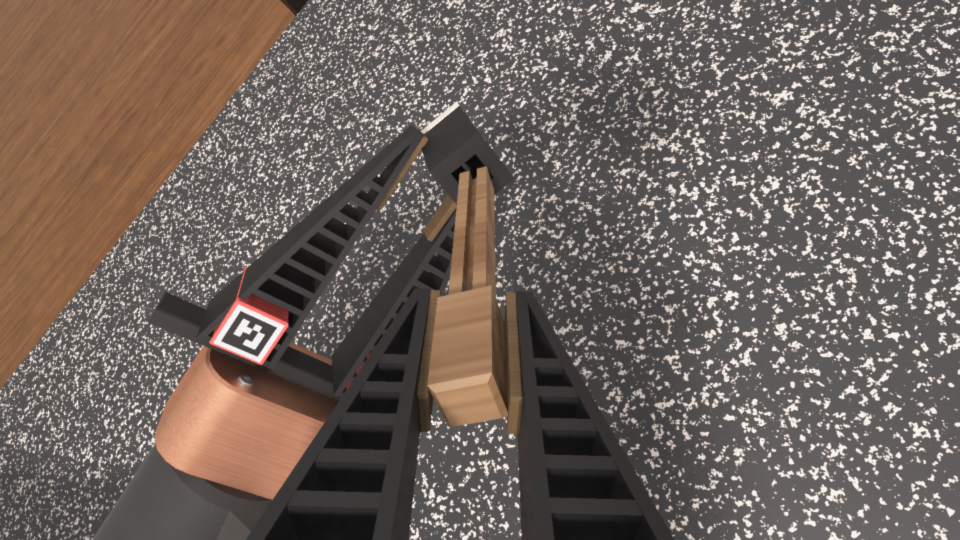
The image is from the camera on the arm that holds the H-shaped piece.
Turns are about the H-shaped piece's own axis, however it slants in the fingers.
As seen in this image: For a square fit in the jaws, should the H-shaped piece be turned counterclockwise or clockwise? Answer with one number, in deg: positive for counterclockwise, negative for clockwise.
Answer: -18
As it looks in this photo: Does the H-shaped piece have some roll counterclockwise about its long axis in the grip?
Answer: yes
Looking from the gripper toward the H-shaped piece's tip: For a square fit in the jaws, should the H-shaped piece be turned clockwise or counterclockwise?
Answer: clockwise
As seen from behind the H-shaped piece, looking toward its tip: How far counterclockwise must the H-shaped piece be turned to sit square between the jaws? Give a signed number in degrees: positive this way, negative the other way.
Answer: -18
